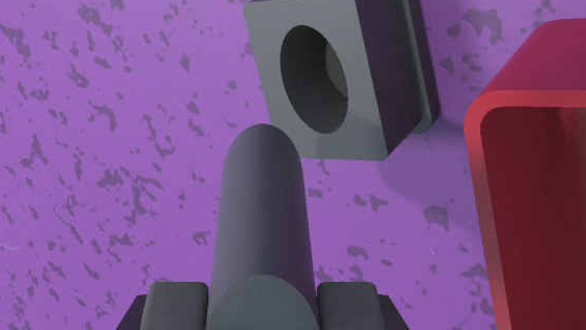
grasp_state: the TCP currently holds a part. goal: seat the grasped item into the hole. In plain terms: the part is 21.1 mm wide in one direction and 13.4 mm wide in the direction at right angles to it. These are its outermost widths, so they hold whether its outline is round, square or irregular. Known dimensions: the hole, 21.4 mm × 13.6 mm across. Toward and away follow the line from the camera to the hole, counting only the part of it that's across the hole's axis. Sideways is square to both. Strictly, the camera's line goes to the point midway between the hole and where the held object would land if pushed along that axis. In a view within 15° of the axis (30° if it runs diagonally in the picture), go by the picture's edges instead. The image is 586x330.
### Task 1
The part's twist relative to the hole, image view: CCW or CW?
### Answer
CW
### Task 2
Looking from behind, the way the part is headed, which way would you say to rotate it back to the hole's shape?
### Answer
Counterclockwise.
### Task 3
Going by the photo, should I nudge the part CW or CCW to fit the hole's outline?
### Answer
Nudge it 14° CCW.
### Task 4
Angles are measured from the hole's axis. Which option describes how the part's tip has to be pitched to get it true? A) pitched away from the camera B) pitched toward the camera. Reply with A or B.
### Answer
B
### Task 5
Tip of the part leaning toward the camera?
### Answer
No
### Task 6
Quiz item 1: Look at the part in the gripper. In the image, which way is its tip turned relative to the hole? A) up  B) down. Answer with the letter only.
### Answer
A
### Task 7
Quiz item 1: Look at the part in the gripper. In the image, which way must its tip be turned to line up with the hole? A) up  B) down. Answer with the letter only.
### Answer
B
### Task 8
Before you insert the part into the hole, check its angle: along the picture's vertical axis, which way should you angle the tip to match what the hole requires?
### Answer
Down
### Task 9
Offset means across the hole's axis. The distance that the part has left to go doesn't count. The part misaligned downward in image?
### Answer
Yes
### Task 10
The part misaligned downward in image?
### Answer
Yes
